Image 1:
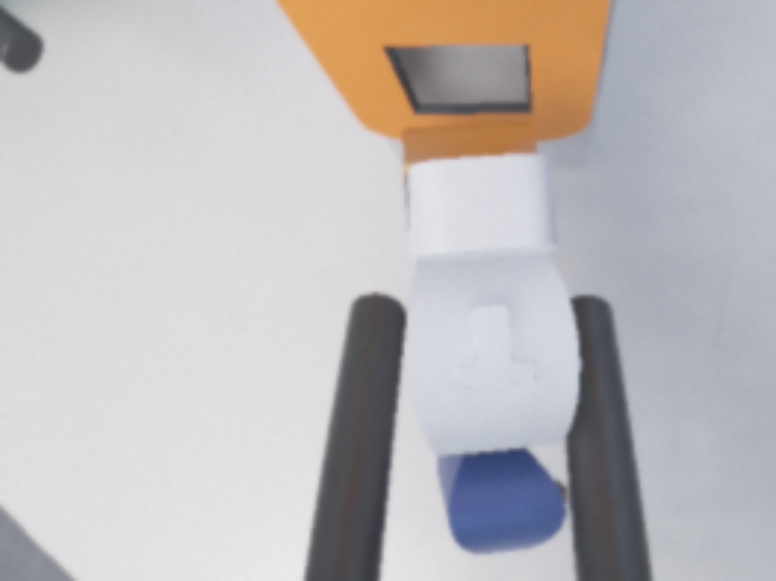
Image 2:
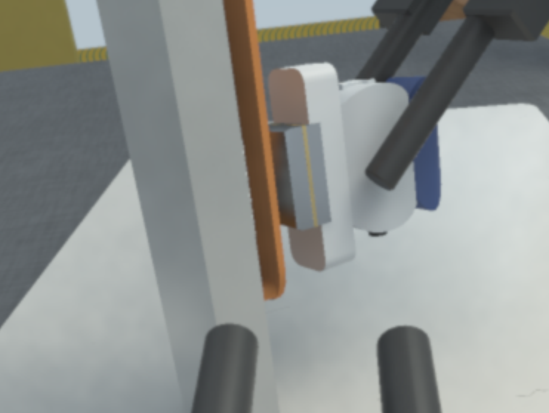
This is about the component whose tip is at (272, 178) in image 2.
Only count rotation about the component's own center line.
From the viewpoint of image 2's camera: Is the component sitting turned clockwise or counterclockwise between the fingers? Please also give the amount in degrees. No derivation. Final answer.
Counterclockwise, 5°
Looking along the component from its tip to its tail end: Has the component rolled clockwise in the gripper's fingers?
No
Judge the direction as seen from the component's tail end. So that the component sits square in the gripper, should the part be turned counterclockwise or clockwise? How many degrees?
Counterclockwise, 5°
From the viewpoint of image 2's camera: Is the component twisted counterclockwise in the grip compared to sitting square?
Yes
